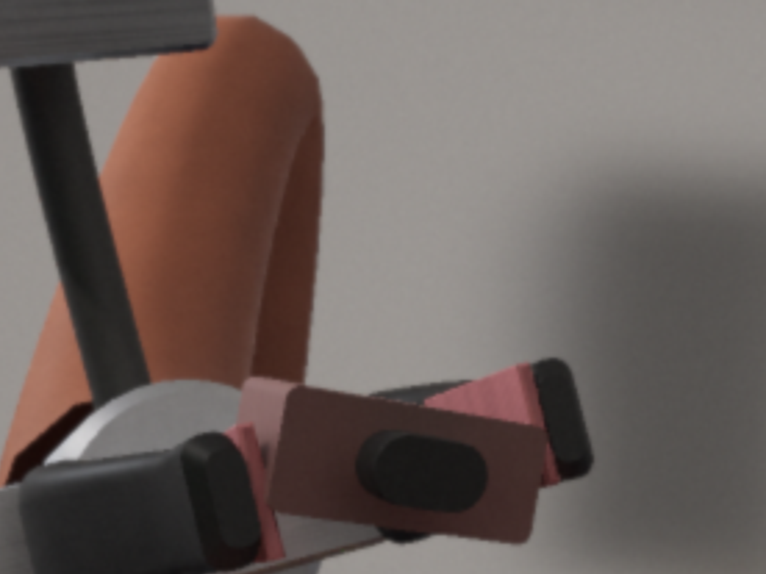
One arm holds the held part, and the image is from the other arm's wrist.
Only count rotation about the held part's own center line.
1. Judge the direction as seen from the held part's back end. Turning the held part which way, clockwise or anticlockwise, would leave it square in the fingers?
Clockwise
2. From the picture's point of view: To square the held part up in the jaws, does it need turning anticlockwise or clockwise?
Anticlockwise
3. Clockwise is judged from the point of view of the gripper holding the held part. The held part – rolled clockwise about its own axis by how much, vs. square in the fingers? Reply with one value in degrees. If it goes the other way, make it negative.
-21
